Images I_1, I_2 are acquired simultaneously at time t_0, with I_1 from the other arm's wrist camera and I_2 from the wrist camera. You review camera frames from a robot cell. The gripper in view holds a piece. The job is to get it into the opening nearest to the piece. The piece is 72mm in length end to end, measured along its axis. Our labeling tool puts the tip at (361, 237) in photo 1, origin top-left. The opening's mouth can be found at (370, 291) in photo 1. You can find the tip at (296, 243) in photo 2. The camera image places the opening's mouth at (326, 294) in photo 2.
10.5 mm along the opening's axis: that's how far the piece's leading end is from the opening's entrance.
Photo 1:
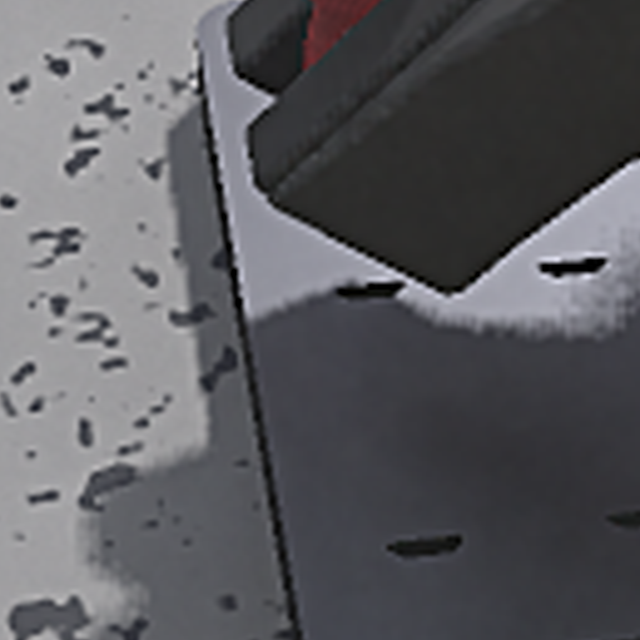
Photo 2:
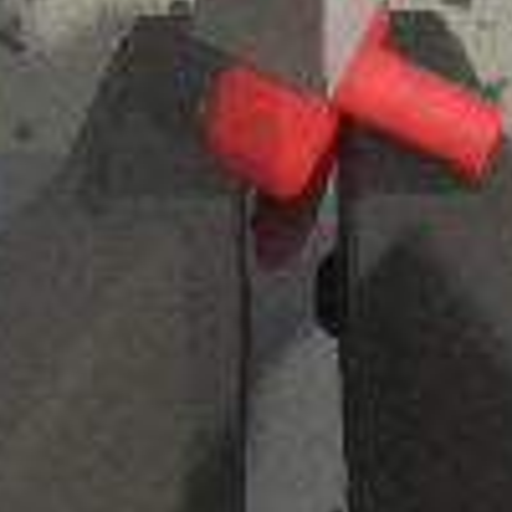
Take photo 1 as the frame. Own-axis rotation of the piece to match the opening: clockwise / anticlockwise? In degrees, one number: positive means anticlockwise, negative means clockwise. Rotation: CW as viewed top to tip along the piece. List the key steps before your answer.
Across its tip, its midline runs from (331, 229) to (392, 244)
Matched to the opening, that would run from (329, 240) to (393, 233)
So it's rolled about 28° clockwise
Final answer: +28
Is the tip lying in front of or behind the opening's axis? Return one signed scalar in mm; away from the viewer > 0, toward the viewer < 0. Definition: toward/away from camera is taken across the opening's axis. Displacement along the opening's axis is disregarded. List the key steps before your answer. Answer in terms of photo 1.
Photo 1: tip at (361, 237), opening at (370, 291)
Photo 2: tip at (296, 243), opening at (326, 294)
Let g be the gap along the axis, d the offset away from photo 1's camera, and s the offset to the right in photo 1
s ≈ -0.9 mm
In photo 1 it looks 5.1 mm out along the axis: 0.67 g + 0.74 d = 5.1
In photo 2 it looks -2.5 mm across the axis (right is positive): 0.99 d - 0.1 s = -2.5
Solving: g = 10.5 mm, d = -2.6 mm
Final answer: -2.6
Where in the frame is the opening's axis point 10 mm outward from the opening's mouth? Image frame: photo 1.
(371, 221)
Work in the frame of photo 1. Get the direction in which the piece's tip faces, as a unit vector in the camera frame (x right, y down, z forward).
[-0.02, 0.66, 0.75]
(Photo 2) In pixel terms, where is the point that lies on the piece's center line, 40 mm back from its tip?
(294, 63)
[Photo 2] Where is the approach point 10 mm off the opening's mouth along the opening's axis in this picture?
(327, 262)
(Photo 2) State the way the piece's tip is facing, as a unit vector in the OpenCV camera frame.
[0.02, 0.43, 0.90]
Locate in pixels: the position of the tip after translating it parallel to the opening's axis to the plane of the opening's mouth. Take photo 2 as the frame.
(296, 278)
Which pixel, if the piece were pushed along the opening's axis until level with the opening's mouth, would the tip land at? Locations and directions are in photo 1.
(361, 311)
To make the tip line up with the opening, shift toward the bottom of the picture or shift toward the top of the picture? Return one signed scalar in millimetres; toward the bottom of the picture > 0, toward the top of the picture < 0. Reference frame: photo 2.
+1.4
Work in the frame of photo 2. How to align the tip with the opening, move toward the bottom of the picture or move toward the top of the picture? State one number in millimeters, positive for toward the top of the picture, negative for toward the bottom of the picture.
-1.4
